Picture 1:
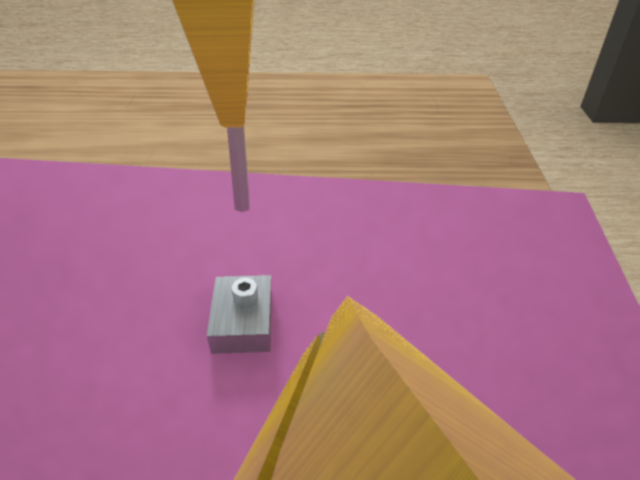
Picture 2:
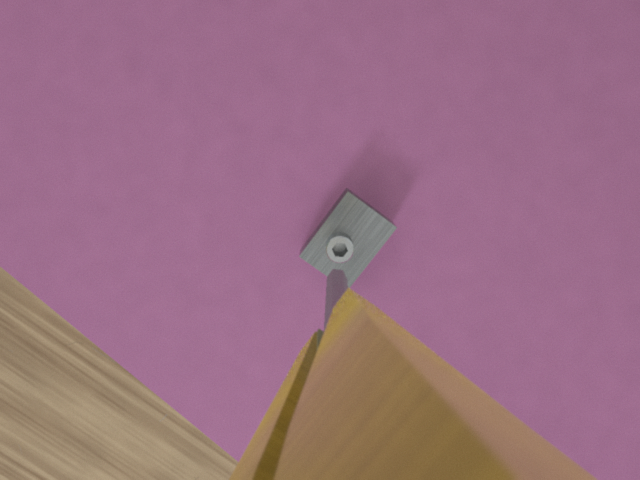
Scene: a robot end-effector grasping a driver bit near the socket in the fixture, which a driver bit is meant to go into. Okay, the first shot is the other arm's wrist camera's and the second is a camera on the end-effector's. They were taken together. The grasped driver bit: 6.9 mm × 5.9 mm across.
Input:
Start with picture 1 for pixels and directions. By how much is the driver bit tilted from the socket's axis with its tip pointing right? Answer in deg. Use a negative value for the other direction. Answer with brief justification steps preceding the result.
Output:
Tip at (242, 208)
30 mm back along its center line: (236, 143)
If it were straight, that would be at (234, 143)
The difference has a component of 2.6 px right
At about 2.73 px/mm, that's 2.6 / 2.73 = 1.0 mm
Its back end leans asin(1.0 / 30) = 2° that way, so its tip points left
Answer: -2
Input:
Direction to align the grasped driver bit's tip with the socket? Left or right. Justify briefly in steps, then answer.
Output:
Tip at (242, 208), socket at (244, 286)
Gap along the axis ≈ 47.0 mm
Pushed straight in, it lands at (252, 287)
Its miss has a component of 7.9 px right
Scale that way ≈ 2.15 px/mm
Offset = 7.9 / 2.15 = 3.7 mm
Answer: Left
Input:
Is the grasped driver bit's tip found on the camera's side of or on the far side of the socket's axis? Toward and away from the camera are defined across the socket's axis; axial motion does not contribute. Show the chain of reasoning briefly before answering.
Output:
Picture 1: tip at (242, 208), socket at (244, 286)
Picture 2: tip at (337, 277), socket at (339, 249)
Let g be the gap along the axis, d the offset away from picture 1's camera, and s the offset to the right in picture 1
s ≈ 3.7 mm
In picture 1 it looks 31.8 mm out along the axis: 0.7 g + 0.72 d - 0.01 s = 31.8
In picture 2 it looks -2.2 mm across the axis (right is positive): -0.58 d - 0.82 s = -2.2
Solving: g = 47.0 mm, d = -1.4 mm
Answer: Camera's side
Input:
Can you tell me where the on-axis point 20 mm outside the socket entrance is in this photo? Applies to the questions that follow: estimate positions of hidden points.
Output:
(239, 255)
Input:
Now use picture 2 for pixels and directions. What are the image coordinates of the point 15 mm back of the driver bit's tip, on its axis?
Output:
(337, 291)
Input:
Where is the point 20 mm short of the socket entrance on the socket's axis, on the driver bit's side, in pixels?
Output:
(341, 263)
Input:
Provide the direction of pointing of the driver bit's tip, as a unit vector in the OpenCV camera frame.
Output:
[0.03, -0.21, 0.98]
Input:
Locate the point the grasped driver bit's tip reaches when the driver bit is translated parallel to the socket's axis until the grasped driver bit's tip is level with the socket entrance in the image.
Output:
(333, 243)
